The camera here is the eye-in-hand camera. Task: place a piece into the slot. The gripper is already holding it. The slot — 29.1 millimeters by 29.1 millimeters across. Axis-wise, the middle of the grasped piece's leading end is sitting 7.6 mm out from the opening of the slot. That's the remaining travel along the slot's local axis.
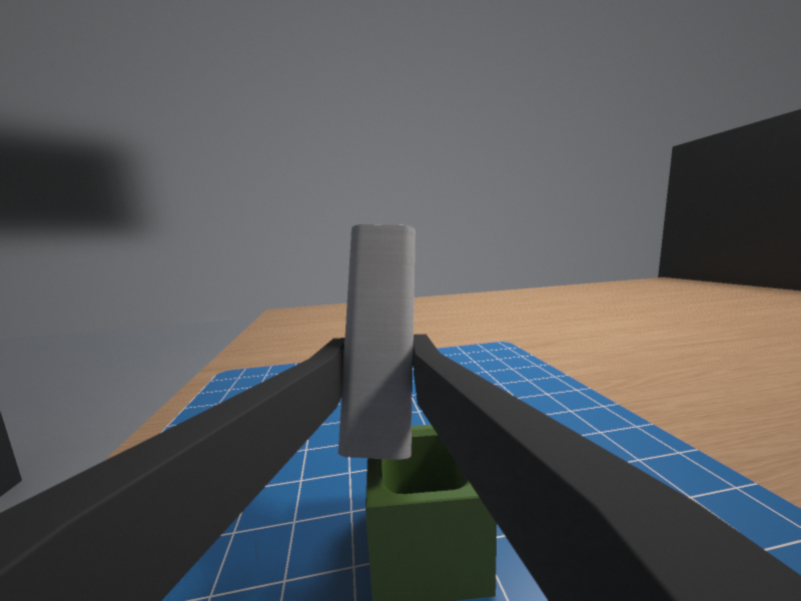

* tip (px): [376, 448]
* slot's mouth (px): [422, 456]
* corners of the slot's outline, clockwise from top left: [381, 435], [452, 429], [474, 483], [382, 491]
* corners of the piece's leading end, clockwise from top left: [347, 438], [409, 441], [411, 460], [335, 457]
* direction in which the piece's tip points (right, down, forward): [-0.03, 0.98, -0.19]
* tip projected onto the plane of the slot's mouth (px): [377, 468]
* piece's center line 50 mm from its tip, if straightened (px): [366, 303]

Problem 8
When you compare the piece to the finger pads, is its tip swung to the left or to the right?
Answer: left

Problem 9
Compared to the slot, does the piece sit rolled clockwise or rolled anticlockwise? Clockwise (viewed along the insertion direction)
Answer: clockwise

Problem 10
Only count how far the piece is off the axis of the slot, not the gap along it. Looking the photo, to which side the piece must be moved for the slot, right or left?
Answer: Right

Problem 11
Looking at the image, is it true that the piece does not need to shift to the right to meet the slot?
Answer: No

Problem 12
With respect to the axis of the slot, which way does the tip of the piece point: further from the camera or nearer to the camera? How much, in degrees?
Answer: nearer, 21.7 degrees

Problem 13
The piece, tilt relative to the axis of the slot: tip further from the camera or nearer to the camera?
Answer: nearer

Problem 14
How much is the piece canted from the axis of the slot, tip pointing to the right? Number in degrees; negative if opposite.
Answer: -4.7

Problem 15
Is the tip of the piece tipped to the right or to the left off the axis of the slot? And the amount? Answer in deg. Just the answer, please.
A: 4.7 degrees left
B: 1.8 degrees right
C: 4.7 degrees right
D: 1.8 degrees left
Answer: A

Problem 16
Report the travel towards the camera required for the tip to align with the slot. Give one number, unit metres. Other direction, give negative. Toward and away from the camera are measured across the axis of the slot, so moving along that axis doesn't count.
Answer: -0.005

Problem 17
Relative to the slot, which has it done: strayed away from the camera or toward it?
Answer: toward
